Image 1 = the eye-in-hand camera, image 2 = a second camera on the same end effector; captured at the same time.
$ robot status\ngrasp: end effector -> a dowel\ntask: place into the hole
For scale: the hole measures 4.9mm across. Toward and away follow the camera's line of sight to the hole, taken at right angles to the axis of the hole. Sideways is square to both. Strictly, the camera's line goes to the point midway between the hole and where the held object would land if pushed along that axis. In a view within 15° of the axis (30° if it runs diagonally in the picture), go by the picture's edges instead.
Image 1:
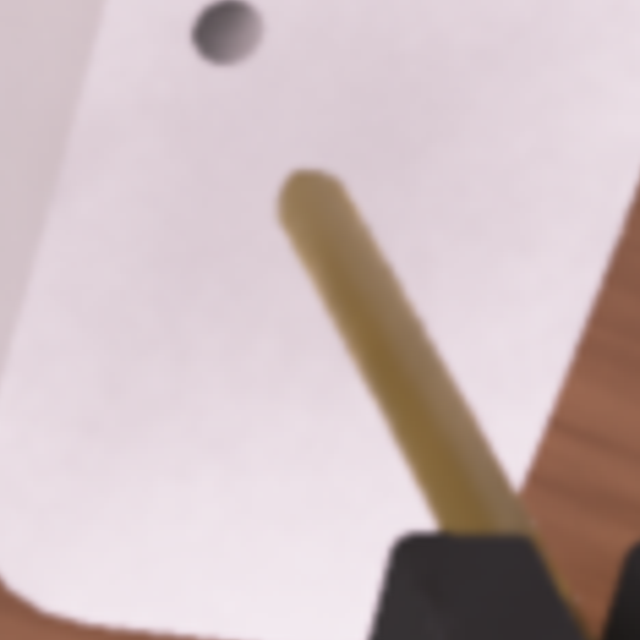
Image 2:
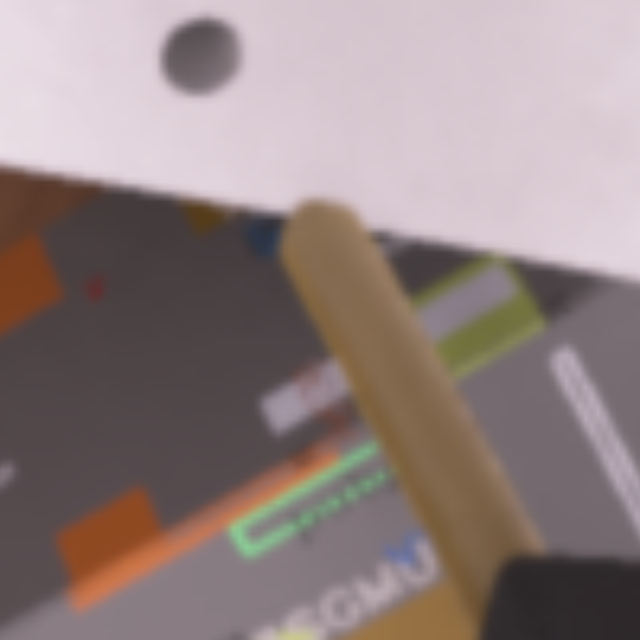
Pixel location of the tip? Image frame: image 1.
(299, 182)
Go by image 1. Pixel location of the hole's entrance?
(228, 32)
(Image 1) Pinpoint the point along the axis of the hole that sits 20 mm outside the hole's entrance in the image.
(309, 180)
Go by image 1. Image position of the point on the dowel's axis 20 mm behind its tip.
(396, 358)
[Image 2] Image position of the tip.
(308, 215)
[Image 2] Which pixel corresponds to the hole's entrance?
(201, 57)
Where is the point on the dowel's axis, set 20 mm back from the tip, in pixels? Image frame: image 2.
(418, 418)
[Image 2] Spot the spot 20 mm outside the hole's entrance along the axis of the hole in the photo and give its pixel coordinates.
(298, 228)
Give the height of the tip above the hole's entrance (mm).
18.4
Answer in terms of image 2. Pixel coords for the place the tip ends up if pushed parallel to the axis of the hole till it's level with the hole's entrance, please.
(219, 58)
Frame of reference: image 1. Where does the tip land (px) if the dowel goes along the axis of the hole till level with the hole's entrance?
(225, 46)
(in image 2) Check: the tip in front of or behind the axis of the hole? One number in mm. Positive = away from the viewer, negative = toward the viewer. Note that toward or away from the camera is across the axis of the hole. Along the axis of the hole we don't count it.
0.6
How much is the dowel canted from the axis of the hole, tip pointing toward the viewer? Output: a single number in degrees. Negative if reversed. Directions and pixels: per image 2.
-1
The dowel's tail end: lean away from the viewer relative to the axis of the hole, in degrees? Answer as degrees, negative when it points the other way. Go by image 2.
-1
